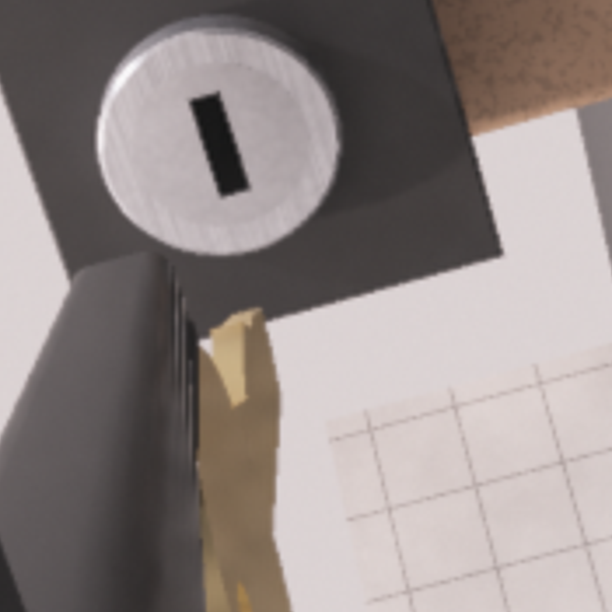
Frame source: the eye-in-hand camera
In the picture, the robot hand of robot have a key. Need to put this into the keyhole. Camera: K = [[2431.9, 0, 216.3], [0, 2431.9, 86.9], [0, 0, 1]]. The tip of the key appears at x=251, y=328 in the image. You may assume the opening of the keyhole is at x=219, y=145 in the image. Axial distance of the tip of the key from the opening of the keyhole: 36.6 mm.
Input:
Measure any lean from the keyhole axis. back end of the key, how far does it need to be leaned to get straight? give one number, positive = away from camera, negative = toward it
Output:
+9°

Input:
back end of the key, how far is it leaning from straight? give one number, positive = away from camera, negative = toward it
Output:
-9°

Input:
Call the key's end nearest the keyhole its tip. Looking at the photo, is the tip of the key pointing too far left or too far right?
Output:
It's pointing too far right.

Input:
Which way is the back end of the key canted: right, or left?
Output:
It's canted left.

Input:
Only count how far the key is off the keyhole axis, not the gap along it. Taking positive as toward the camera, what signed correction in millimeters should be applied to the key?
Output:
-1.4 mm

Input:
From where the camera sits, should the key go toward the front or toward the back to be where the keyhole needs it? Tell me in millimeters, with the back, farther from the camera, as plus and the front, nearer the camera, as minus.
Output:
+1.4 mm
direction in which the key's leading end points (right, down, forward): [0.05, -0.19, 0.98]
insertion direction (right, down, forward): [0.00, -0.34, 0.94]
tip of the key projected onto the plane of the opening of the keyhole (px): x=245, y=128
